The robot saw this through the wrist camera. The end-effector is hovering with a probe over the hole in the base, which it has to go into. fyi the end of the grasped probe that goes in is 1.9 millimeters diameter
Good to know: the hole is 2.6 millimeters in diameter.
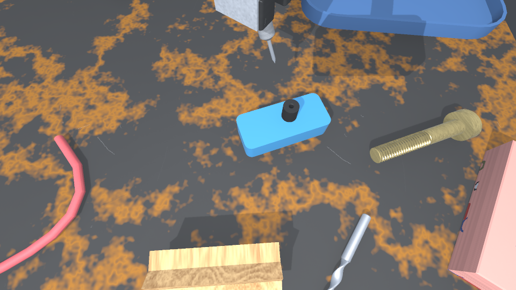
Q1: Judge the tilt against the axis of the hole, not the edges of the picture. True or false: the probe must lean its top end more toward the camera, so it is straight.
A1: True
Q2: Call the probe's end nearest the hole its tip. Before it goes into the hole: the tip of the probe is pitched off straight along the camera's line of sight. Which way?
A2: Toward the lens
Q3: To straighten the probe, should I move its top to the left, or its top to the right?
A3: Top to the right
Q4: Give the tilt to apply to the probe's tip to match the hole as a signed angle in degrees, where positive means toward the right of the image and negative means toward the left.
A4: -18°
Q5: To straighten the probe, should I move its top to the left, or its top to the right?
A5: Top to the right
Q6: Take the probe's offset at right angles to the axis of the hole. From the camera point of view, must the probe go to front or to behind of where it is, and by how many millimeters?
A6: To front, 17.9 mm
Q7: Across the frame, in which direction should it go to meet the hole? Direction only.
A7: right
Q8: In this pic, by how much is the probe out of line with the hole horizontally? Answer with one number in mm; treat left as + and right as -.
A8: +13.2 mm
